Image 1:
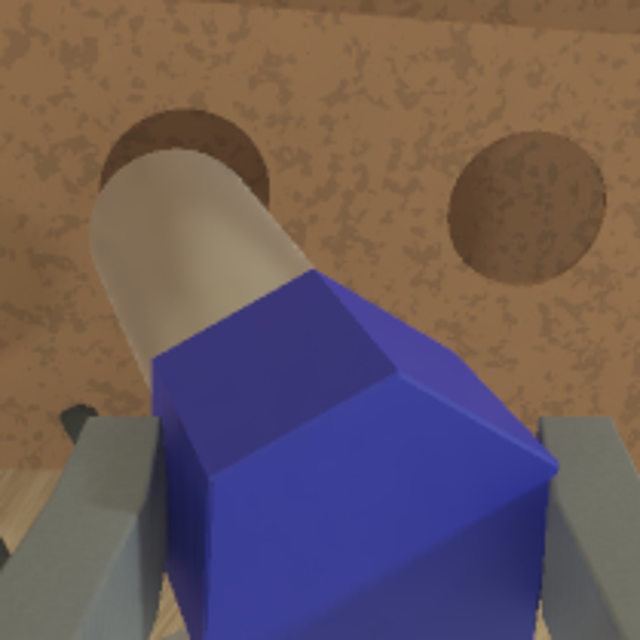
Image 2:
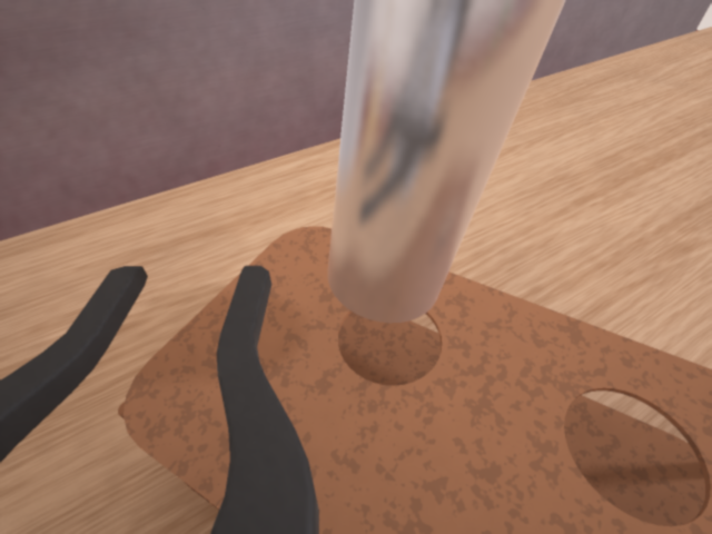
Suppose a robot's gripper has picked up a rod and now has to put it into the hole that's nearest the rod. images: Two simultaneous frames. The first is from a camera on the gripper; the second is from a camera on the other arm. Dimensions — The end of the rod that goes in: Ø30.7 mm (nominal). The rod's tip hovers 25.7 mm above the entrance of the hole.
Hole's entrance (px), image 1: [185, 192]
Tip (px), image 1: [174, 234]
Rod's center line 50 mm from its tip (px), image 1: [231, 326]
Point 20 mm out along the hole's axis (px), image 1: [193, 228]
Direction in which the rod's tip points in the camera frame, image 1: [-0.27, -0.43, 0.86]
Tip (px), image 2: [383, 276]
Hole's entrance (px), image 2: [389, 336]
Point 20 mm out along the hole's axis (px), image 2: [393, 297]
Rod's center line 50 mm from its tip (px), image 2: [432, 87]
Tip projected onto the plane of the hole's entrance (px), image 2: [380, 330]
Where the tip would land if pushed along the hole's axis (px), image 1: [166, 187]
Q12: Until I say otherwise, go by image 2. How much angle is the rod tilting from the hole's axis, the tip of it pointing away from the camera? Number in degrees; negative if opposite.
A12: -1.9
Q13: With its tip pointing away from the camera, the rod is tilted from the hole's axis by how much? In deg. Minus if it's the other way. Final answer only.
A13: -1.9
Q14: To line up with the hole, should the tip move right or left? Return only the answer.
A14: Right
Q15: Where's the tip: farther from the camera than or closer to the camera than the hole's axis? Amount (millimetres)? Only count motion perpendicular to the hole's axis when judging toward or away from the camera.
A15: Farther, 2.2 mm
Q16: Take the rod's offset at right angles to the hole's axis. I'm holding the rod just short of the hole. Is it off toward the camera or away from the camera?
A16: It's off away from the camera.
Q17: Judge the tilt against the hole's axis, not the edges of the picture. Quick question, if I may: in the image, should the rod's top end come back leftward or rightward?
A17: It should come back 7.3° leftward.
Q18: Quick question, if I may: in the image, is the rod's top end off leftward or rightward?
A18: It is off 7.3° rightward.
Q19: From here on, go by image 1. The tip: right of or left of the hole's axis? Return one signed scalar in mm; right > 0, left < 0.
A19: -3.4
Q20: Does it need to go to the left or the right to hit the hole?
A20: right
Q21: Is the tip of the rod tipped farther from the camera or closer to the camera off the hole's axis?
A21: Farther
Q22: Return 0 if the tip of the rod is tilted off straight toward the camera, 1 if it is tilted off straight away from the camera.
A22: 1
